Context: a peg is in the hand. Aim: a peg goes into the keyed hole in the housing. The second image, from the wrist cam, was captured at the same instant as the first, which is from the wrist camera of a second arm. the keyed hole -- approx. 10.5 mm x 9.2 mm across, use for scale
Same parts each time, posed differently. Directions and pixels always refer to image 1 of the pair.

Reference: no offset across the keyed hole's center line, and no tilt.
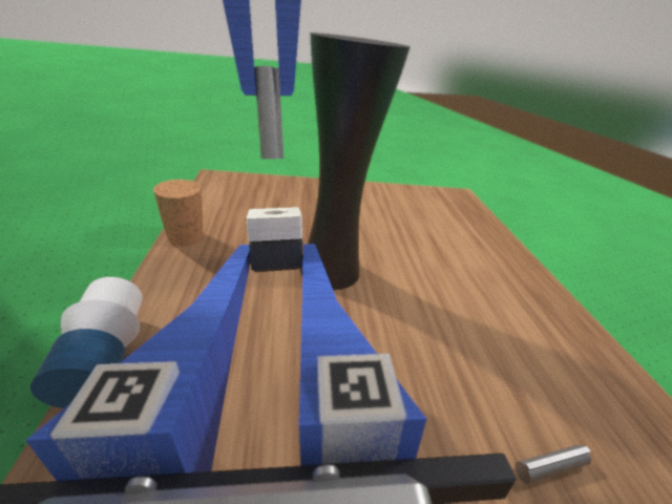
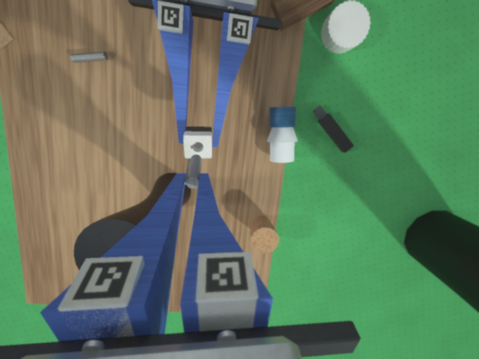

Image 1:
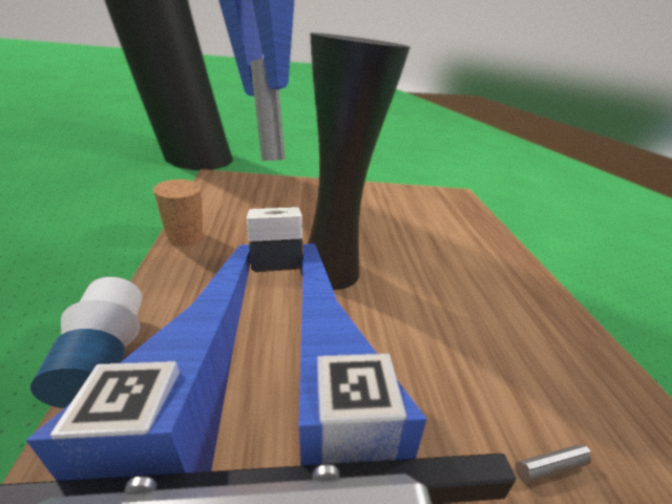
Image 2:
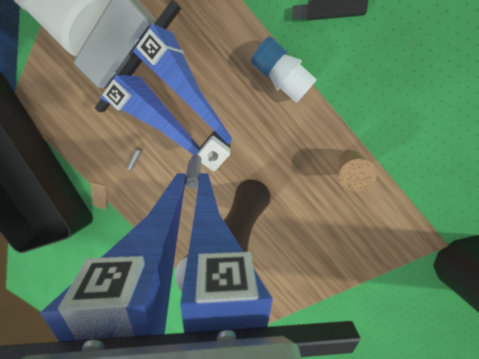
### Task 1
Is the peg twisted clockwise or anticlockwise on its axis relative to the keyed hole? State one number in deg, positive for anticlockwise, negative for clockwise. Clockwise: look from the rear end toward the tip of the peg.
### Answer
-35
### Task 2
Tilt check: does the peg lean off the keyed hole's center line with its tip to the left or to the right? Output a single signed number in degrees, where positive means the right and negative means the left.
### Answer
2
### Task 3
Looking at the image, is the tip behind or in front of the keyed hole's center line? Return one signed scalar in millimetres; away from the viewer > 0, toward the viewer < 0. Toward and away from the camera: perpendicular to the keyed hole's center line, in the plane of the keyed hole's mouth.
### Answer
-12.7
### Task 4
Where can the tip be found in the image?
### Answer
(272, 160)

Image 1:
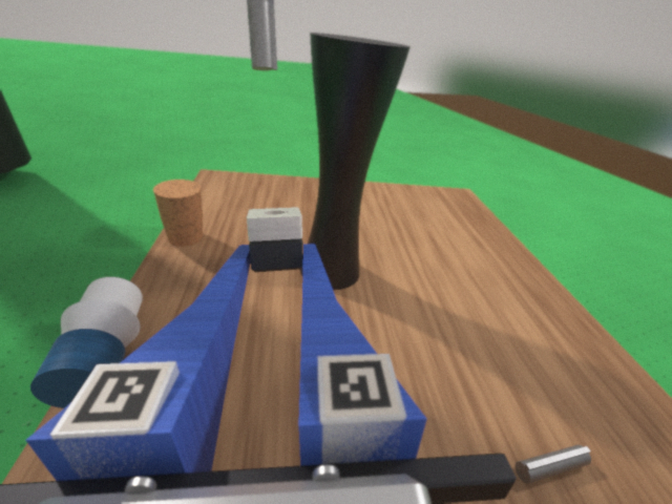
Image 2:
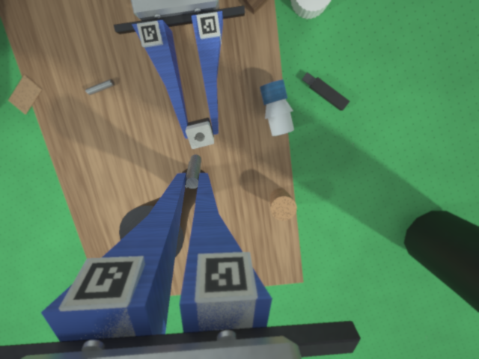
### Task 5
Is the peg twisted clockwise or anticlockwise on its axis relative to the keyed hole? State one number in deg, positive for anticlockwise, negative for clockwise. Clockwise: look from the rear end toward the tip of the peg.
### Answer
14
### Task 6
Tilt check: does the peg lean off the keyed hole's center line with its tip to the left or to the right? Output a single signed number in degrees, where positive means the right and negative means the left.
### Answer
0
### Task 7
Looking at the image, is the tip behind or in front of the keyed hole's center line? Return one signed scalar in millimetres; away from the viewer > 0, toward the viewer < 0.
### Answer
-3.7
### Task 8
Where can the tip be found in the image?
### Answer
(262, 68)

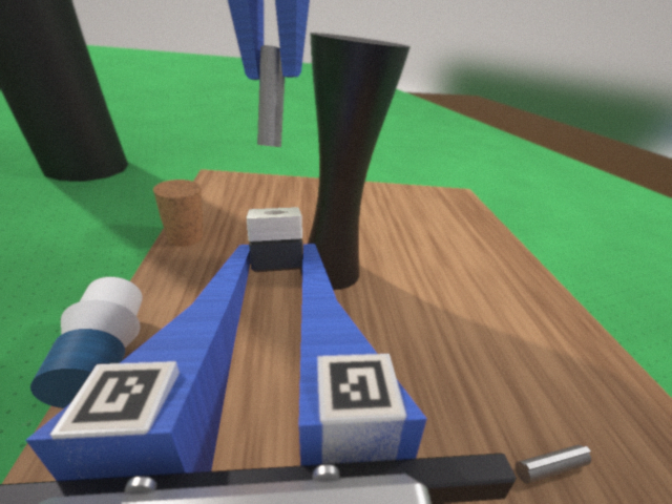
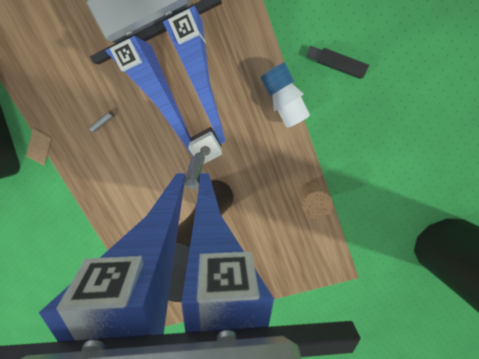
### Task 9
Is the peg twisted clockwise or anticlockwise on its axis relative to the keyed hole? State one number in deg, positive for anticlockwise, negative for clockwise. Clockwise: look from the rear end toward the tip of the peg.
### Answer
-30
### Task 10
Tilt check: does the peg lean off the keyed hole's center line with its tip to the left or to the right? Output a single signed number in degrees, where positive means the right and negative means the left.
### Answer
-6
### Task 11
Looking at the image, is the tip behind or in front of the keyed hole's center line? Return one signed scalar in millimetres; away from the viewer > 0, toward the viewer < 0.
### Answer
-8.0
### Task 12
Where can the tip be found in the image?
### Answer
(267, 145)

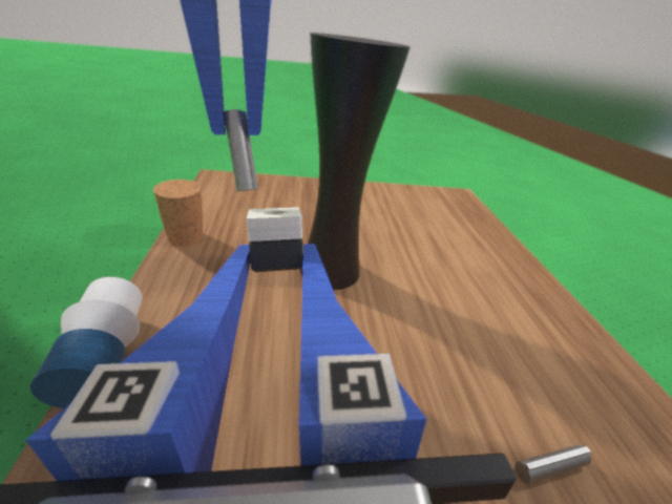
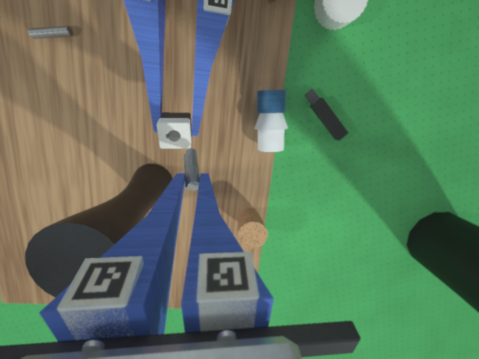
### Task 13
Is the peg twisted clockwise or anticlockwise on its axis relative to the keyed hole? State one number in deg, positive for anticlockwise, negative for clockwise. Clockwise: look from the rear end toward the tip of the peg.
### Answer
19
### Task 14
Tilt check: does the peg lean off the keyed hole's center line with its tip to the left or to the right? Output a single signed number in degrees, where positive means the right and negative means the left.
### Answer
5
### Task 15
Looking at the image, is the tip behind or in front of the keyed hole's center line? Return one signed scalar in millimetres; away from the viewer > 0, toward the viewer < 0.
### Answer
9.6
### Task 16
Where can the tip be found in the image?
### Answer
(246, 190)
